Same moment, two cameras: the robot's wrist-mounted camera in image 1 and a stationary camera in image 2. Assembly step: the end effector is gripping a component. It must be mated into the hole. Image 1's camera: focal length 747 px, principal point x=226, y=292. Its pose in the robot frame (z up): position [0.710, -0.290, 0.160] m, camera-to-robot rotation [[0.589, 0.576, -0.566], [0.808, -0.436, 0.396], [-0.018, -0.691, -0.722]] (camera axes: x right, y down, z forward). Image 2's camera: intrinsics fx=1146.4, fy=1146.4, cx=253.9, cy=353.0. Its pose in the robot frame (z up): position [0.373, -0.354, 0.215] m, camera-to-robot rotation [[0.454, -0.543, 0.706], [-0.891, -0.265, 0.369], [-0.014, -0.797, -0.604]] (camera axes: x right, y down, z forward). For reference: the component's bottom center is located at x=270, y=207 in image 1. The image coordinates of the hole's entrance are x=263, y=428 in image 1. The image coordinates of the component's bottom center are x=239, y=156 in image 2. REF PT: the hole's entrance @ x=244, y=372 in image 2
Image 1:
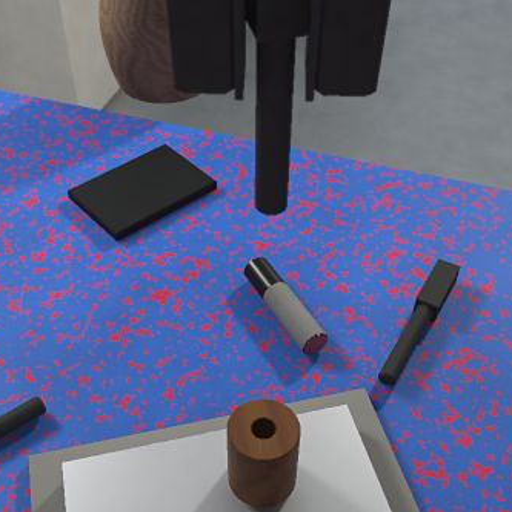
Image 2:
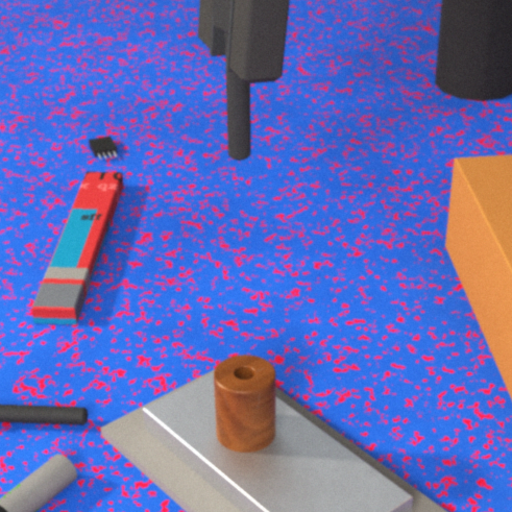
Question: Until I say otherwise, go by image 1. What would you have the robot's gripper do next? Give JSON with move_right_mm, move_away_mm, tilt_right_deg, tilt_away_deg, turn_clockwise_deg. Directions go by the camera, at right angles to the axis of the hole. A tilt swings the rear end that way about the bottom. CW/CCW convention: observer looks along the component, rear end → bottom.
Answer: {"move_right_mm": 0.0, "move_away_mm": 0.0, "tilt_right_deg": 0, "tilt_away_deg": 0, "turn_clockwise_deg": 0}
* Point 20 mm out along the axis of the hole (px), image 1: x=265, y=382
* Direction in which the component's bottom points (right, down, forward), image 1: [0.02, 0.69, 0.72]
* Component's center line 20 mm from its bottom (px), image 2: x=238, y=88
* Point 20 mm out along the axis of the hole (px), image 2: x=243, y=321
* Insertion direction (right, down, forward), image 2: [0.01, 0.80, 0.60]
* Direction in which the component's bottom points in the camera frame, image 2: [0.01, 0.80, 0.60]
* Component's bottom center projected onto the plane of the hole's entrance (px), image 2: x=244, y=372
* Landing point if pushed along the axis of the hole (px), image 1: x=263, y=428
